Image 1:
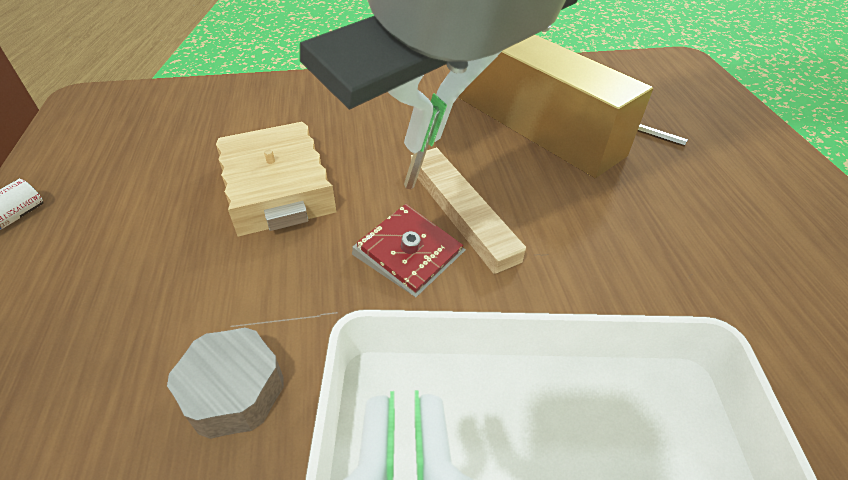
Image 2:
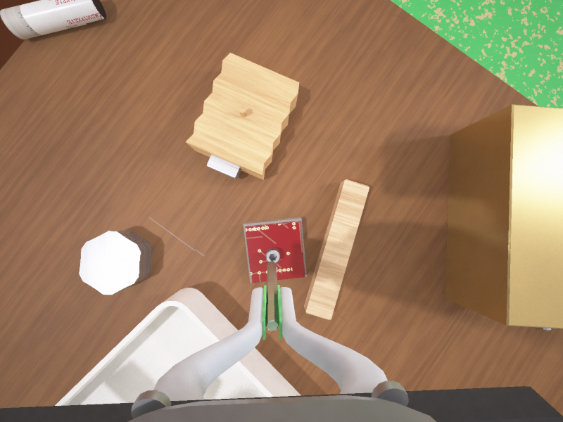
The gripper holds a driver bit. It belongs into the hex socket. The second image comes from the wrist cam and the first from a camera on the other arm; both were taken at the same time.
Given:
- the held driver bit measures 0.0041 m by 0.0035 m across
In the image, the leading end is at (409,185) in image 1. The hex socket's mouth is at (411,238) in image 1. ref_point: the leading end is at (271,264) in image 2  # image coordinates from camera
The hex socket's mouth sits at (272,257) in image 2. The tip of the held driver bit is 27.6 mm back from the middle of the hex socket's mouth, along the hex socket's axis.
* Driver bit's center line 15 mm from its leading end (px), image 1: (417,159)
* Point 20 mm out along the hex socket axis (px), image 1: (417,206)
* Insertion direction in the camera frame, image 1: [-0.13, 0.61, 0.78]
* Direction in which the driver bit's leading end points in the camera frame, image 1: [-0.23, 0.52, 0.82]
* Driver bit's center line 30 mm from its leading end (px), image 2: (272,306)
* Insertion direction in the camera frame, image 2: [-0.04, -0.11, 0.99]
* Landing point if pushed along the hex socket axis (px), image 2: (271,248)
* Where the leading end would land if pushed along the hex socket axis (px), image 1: (401,231)
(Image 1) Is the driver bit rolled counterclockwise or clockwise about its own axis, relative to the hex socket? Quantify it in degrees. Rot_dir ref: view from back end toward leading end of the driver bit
Can't tell exactly from this view: somewhere between 15 deg clockwise and 16 deg counterclockwise. I'd look again from closer, or from another side.
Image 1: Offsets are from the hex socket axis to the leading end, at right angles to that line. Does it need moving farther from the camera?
No.
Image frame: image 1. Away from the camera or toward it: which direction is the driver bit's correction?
Toward the camera.
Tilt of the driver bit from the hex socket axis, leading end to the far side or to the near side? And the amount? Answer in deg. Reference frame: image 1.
Far side, 5 deg
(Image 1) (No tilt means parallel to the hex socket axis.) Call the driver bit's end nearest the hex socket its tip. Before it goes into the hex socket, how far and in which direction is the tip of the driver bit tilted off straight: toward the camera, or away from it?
5° away from the camera
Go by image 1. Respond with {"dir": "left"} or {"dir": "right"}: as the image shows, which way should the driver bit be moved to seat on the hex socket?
{"dir": "right"}
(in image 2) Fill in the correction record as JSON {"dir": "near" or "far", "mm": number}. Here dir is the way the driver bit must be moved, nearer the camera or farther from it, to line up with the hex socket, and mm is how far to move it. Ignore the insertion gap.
{"dir": "far", "mm": 5.1}
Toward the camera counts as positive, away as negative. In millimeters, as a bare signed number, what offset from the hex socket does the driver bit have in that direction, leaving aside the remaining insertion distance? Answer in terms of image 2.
5.1
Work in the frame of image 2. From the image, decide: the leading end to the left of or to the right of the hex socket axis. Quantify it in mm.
Left, 0.7 mm
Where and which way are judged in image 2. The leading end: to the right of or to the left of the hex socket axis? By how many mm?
Left, 0.7 mm
